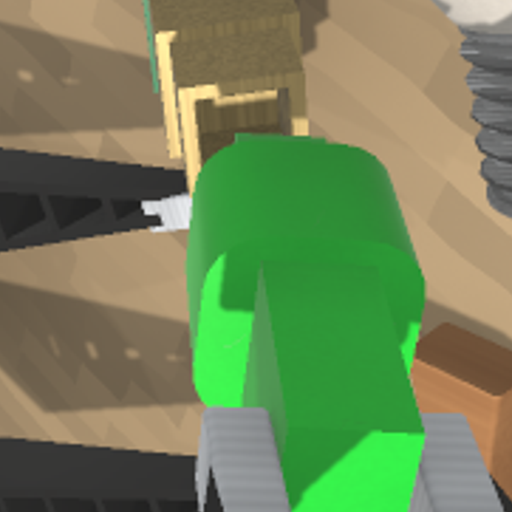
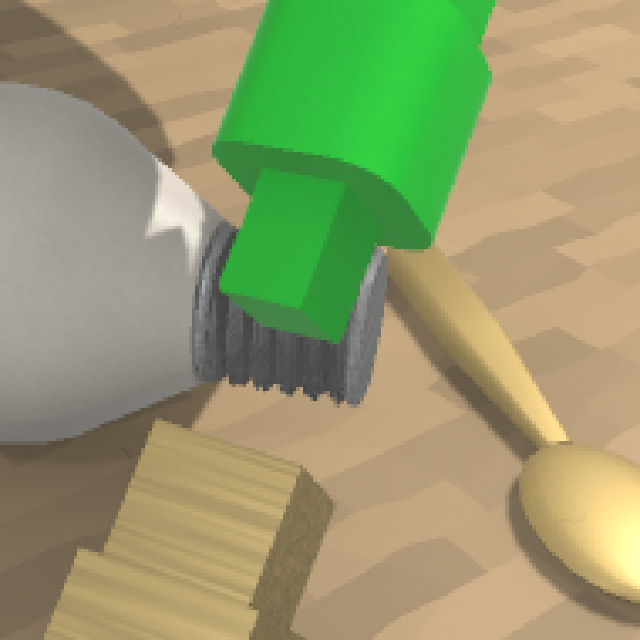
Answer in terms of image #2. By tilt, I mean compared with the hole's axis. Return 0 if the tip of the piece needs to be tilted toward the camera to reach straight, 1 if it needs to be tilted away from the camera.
0
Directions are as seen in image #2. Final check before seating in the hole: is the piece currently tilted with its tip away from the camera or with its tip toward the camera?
It is tilted with its tip 3° away from the camera.
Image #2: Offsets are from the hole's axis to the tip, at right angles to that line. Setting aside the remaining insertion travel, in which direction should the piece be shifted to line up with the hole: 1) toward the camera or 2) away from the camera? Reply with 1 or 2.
1
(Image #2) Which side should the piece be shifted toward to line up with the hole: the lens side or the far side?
the lens side
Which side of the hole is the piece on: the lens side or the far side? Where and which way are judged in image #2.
the far side
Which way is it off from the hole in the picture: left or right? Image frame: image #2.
Left
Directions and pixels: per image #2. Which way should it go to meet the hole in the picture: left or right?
Right
